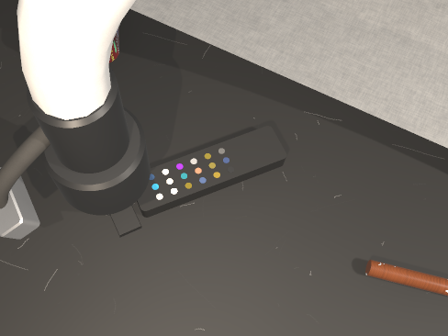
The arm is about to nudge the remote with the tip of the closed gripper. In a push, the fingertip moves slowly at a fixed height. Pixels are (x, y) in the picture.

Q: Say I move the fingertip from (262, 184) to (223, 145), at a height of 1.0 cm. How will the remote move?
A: It slides, and turns counterclockwise by about 30° (seen from above).
